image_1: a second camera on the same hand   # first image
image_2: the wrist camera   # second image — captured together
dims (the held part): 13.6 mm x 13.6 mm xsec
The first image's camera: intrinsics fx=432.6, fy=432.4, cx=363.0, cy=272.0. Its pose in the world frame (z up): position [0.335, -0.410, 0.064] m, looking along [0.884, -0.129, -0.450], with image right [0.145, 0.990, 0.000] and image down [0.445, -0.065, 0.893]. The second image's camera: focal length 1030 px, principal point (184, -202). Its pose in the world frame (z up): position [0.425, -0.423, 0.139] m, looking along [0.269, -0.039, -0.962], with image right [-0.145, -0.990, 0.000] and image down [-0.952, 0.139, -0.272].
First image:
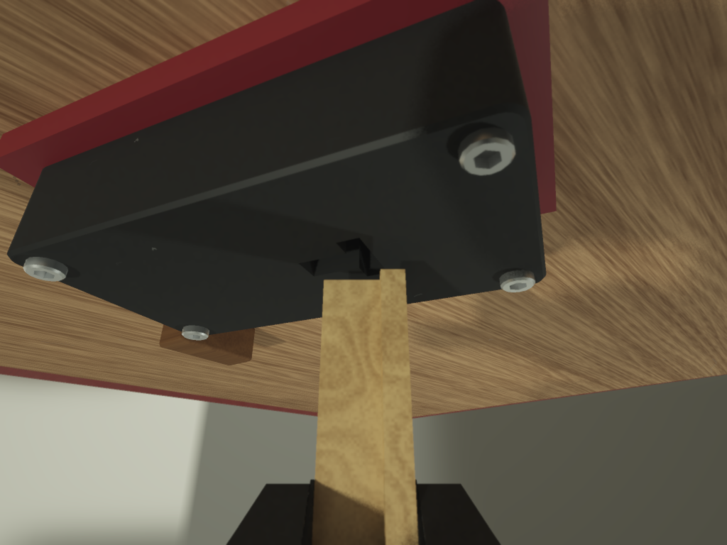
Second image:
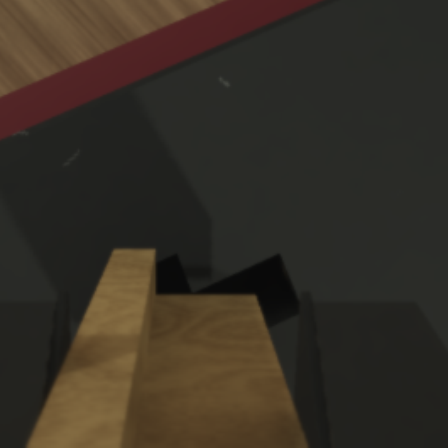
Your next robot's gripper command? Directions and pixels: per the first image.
Twist the held part 23 degrees counterclockwise, as seen from its tail end. Move the held part 4 mm left and 1 mm away from the camera. Then slide it straight in.
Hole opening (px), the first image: (339, 263)
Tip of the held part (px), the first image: (363, 286)
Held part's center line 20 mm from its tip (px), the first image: (363, 402)
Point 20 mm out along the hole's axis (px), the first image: (336, 372)
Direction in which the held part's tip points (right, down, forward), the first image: [0.00, -0.89, 0.45]
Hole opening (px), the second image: (228, 311)
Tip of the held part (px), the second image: (184, 326)
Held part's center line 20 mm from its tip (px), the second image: (184, 385)
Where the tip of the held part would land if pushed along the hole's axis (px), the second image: (184, 316)
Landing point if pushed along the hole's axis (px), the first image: (363, 262)
